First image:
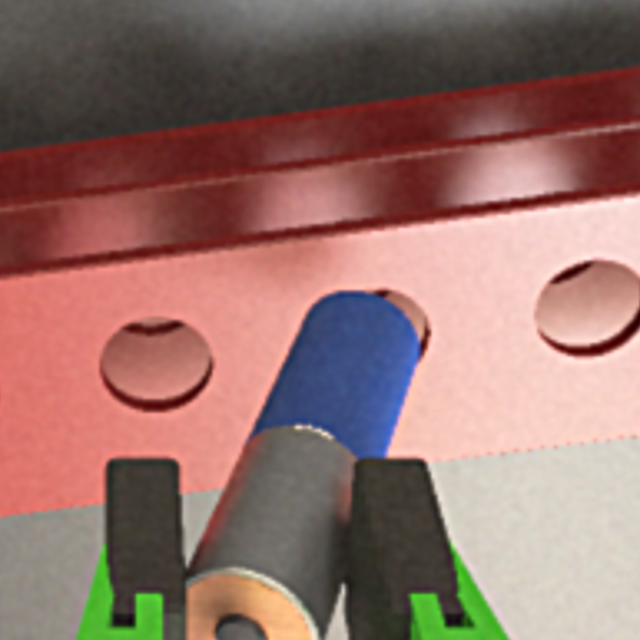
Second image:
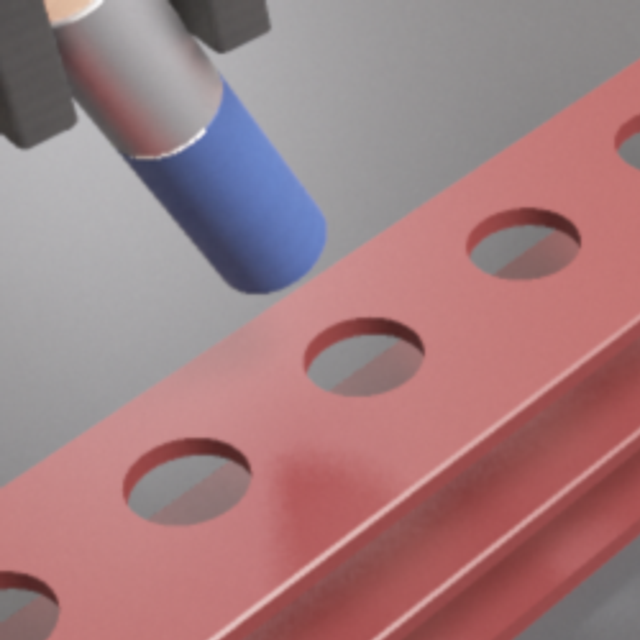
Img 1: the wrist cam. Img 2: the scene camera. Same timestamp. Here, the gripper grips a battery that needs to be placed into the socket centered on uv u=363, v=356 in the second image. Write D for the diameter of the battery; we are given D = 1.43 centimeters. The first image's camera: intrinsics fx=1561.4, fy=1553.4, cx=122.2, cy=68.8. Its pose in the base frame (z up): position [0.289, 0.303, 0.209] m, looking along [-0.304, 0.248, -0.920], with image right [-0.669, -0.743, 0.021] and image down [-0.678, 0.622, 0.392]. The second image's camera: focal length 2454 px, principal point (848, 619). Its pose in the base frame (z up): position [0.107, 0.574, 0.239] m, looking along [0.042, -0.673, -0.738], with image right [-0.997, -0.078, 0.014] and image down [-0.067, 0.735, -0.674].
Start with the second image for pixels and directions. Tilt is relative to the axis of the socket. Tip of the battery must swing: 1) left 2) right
1
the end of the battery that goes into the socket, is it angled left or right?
right
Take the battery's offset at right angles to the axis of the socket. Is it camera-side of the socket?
No.
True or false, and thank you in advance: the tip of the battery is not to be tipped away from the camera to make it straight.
True
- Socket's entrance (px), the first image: (373, 337)
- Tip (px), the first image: (360, 339)
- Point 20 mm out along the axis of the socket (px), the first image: (401, 430)
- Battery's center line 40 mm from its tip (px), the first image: (271, 561)
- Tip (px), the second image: (272, 246)
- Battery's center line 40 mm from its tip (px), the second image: (107, 33)
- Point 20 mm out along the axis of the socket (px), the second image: (341, 227)
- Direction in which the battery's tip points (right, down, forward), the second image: [0.23, 0.43, 0.87]
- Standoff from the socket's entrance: 14 mm
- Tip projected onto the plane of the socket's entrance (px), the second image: (291, 337)
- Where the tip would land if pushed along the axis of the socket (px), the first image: (342, 277)
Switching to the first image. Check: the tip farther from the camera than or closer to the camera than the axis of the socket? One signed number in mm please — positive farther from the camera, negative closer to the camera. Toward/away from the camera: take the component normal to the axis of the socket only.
-10
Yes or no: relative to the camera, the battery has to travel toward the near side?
No
